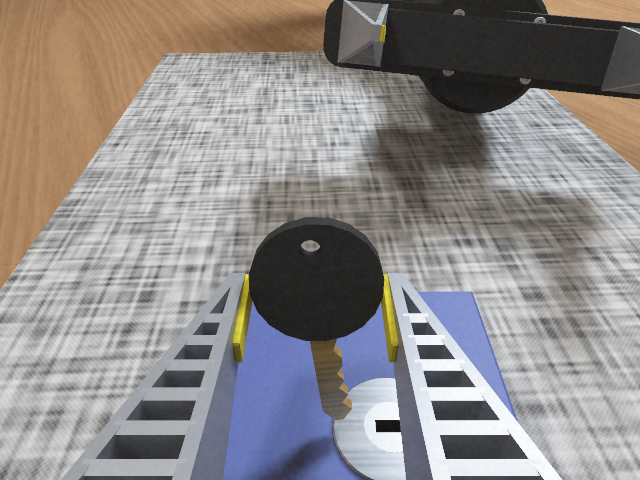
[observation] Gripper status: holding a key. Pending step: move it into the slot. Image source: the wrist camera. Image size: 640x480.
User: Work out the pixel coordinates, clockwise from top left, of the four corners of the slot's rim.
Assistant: (375,419), (406,419), (408,432), (376,432)

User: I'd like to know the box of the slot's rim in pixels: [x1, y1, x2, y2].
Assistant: [375, 419, 408, 432]

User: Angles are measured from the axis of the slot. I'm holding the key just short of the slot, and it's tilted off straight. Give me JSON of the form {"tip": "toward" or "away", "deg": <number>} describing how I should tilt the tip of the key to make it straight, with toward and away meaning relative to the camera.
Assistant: {"tip": "away", "deg": 11}

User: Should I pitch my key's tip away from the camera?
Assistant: Yes.

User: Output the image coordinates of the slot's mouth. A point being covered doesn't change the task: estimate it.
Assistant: (391,426)

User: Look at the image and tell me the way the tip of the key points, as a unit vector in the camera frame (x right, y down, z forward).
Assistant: [0.14, 0.89, 0.43]

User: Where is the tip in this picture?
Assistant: (339,415)

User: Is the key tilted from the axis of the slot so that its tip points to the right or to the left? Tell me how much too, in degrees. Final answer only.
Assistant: right, 10 deg

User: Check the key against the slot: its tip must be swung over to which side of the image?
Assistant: Left

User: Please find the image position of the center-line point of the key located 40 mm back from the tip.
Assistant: (312,260)

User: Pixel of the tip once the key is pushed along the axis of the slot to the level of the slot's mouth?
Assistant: (338,424)

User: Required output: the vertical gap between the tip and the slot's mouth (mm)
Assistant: 3.7 mm
